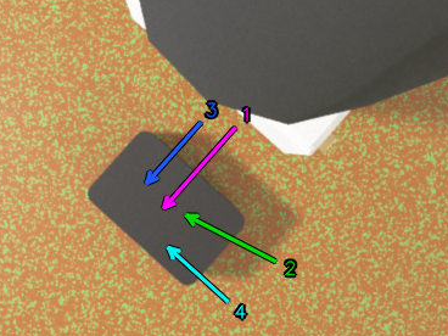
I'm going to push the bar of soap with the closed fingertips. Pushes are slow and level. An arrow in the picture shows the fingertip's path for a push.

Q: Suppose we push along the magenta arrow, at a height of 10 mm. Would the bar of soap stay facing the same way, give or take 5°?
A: Yes
